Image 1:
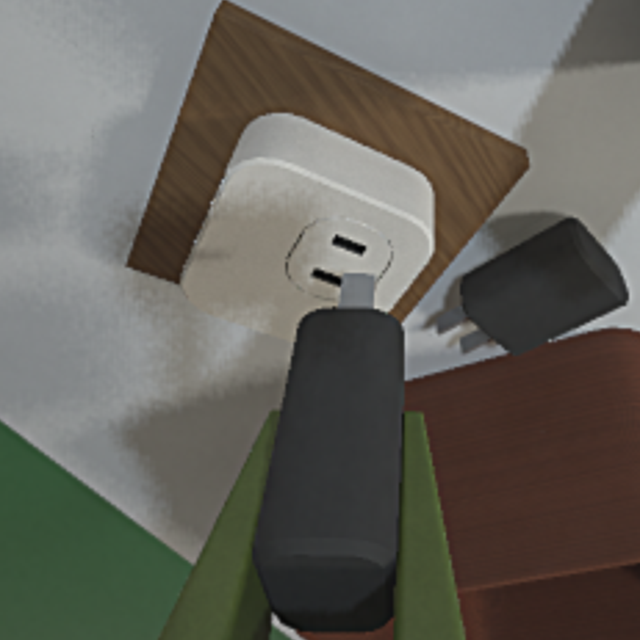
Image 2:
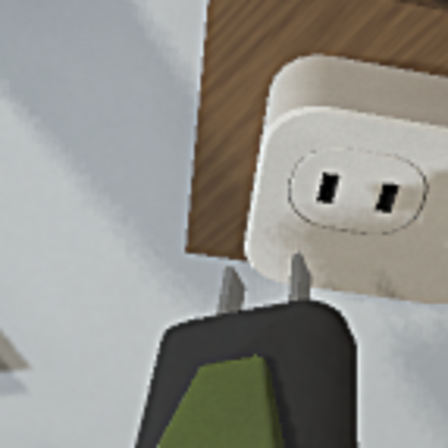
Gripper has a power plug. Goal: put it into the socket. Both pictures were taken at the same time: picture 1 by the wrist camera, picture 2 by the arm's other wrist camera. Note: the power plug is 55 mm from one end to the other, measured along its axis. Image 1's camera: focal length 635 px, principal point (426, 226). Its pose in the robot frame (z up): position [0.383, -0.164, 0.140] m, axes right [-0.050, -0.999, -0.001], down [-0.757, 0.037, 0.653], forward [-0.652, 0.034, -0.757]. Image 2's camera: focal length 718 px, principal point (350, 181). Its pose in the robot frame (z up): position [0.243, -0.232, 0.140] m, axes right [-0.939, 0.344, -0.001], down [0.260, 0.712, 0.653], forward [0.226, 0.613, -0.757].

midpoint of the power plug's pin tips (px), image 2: (268, 269)
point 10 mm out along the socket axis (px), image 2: (358, 226)
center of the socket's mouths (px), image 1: (338, 262)
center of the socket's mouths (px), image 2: (357, 193)

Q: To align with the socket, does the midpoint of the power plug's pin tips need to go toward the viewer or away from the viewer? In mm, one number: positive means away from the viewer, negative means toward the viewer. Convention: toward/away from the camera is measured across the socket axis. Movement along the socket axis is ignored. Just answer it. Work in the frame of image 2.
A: 2.8
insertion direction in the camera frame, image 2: [0.00, -0.65, 0.76]
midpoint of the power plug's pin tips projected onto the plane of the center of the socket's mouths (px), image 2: (279, 179)

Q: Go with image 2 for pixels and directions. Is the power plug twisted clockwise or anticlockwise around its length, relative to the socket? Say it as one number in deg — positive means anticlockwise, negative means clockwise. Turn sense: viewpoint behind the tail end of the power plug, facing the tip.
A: 28

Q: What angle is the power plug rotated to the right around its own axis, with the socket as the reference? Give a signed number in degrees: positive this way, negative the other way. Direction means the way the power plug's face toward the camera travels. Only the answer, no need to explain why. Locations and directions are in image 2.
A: -28
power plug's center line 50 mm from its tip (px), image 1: (332, 556)
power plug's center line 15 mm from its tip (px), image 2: (260, 337)
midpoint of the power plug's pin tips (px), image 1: (360, 297)
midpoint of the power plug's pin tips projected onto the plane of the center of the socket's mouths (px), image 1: (369, 217)

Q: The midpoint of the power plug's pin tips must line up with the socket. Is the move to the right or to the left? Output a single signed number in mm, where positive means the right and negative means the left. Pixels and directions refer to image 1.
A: -6.0

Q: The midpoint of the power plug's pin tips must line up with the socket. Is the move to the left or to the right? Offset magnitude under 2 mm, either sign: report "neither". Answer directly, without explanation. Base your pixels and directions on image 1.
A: left

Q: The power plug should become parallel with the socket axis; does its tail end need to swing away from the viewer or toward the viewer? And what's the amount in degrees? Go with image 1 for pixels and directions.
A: 0°
